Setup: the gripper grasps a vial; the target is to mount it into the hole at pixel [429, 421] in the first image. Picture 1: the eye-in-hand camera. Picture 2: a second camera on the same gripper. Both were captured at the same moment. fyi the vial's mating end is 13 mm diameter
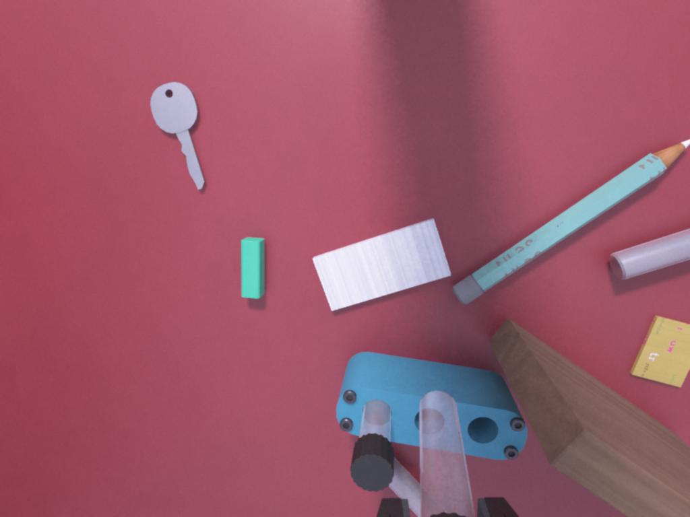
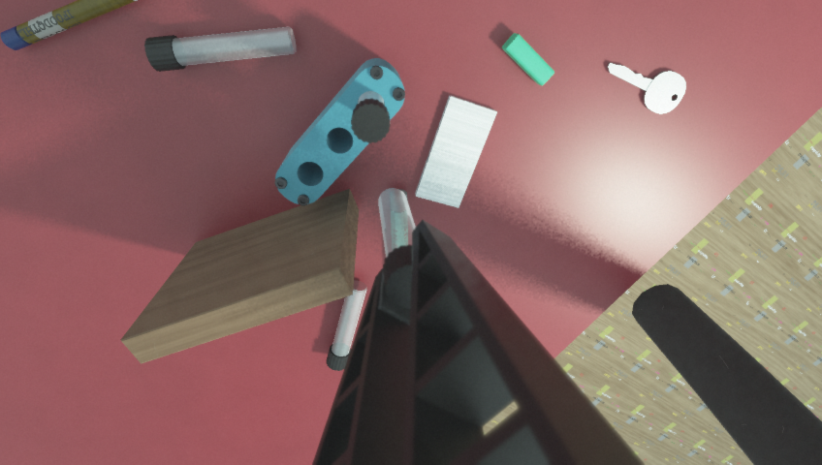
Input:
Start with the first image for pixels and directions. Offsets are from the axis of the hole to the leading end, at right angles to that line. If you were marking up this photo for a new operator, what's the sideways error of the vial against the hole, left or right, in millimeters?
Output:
Right, 4 mm
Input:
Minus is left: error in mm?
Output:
4 mm
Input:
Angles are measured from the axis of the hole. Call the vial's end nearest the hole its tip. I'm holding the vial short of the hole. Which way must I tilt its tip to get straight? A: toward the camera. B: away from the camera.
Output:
A
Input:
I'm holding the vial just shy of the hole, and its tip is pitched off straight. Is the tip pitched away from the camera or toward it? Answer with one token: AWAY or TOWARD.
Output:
AWAY
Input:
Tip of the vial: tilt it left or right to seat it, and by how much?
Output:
Left by 2°
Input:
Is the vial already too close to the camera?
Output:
Yes
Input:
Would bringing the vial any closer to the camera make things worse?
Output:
Yes
